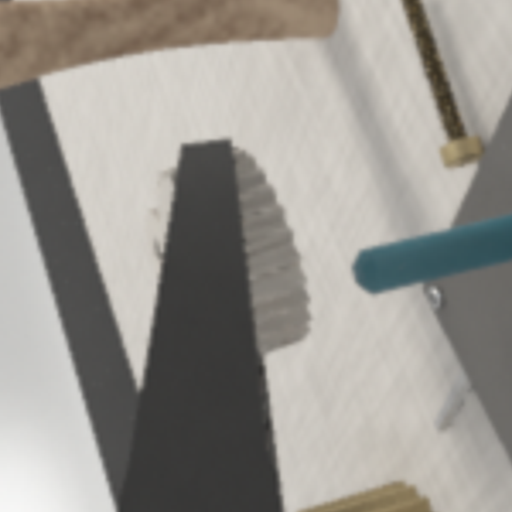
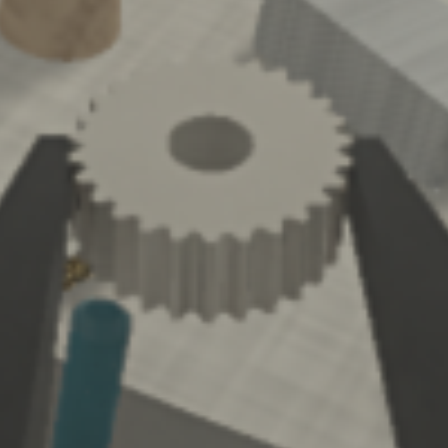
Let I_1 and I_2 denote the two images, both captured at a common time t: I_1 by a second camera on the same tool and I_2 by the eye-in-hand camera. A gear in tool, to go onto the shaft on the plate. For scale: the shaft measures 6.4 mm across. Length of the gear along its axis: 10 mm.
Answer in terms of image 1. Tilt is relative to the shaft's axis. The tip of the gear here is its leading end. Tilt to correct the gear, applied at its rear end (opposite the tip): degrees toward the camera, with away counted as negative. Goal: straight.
4.1°
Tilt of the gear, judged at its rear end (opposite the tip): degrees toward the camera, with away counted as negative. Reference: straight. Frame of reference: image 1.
-4.1°
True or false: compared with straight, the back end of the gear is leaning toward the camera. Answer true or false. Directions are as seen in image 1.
false
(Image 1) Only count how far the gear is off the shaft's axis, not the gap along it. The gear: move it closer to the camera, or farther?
Farther
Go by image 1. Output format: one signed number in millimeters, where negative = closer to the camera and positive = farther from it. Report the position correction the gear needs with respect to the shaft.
5.4
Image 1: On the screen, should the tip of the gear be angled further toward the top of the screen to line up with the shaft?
No
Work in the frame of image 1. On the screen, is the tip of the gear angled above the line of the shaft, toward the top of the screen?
Yes
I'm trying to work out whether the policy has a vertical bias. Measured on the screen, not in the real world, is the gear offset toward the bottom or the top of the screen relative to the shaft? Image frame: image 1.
Top
